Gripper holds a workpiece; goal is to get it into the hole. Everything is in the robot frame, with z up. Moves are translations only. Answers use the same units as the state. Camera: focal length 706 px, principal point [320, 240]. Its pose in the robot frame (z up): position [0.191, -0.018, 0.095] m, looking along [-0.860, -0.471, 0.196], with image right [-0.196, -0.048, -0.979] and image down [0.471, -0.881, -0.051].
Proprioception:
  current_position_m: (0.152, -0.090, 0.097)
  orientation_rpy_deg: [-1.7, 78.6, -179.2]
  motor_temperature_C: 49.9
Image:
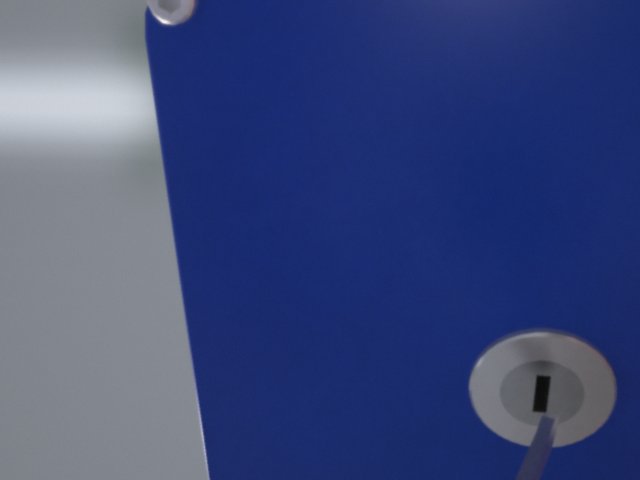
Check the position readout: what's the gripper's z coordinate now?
0.097
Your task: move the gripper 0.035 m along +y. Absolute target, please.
(0.152, -0.055, 0.097)
